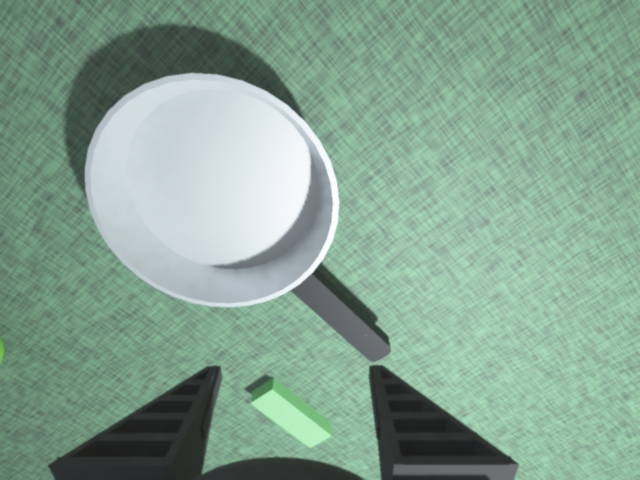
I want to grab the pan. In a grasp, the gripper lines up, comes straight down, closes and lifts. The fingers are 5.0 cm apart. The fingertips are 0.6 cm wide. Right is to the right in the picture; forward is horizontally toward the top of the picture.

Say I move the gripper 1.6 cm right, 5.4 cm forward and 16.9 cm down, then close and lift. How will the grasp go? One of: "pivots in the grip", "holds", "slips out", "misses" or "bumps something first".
bumps something first

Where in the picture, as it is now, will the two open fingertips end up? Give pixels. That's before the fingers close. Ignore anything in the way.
[293, 109] and [372, 108]
